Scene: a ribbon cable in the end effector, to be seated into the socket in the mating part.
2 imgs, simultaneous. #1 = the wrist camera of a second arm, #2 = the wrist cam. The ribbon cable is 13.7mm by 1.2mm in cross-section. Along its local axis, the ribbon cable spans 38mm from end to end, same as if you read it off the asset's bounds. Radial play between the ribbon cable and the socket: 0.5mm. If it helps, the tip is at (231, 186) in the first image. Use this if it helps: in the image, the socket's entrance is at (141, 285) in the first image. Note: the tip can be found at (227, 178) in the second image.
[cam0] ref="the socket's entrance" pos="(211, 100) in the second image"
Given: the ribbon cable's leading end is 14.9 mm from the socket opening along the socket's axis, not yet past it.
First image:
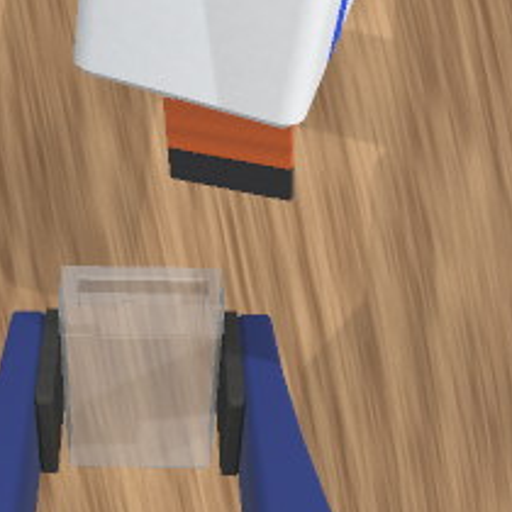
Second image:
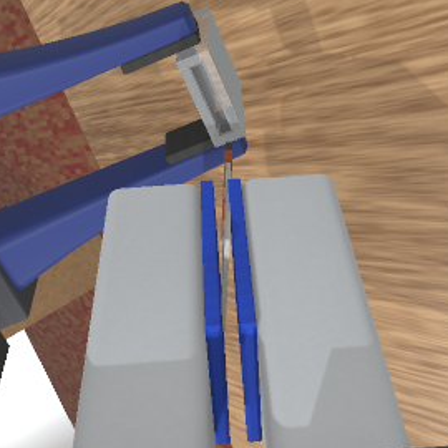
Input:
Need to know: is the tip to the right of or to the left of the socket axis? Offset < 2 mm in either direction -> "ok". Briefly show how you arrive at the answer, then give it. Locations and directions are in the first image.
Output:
Tip at (231, 186), socket at (141, 285)
Gap along the axis ≈ 14.9 mm
Pushed straight in, it lands at (222, 291)
Its miss has a component of 80.9 px to the right
Scale that way ≈ 8.67 px/mm
Offset = 80.9 / 8.67 = 9.3 mm
=> Right

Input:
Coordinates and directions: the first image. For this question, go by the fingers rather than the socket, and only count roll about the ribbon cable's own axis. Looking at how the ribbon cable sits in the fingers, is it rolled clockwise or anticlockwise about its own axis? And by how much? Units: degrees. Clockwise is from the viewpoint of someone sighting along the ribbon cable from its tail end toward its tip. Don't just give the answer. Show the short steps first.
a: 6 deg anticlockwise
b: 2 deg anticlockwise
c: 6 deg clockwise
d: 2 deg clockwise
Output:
Across its tip, its midline runs from (172, 175) to (292, 198)
Square in the fingers, that would run from (169, 179) to (294, 194)
So it's rolled about 6° clockwise
=> c

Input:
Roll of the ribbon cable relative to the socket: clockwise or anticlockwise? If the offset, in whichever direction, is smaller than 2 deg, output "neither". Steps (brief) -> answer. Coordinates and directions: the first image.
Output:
Across its tip, its midline runs from (172, 175) to (292, 198)
Matched to the socket, that would run from (166, 191) to (295, 182)
So it's rolled about 25° clockwise
=> Clockwise

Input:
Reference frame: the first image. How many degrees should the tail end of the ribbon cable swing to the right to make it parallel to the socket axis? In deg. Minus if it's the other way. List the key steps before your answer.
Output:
Tip at (231, 186)
10 mm back along its center line: (226, 105)
If it were straight, that would be at (237, 105)
The difference has a component of 10.3 px to the left
At about 9.95 px/mm, that's 10.3 / 9.95 = 1.0 mm
Its tail end leans asin(1.0 / 10) = 6° that way, so its tip points to the right
=> 6

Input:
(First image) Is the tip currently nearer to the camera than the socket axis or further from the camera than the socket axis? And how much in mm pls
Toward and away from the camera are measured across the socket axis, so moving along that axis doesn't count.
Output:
Nearer, 0.5 mm
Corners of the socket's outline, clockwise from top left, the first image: (78, 277), (205, 279), (205, 292), (77, 290)
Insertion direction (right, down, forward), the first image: [-0.02, 0.81, 0.58]
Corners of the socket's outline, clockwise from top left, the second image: (190, 68), (201, 63), (231, 130), (221, 134)
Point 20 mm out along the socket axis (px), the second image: (211, 145)
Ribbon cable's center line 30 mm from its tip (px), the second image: (225, 257)
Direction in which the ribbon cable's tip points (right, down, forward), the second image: [0.00, -0.32, 0.95]
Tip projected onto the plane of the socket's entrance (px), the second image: (225, 142)

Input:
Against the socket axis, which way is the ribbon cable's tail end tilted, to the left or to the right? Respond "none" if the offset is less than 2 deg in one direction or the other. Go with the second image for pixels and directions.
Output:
none
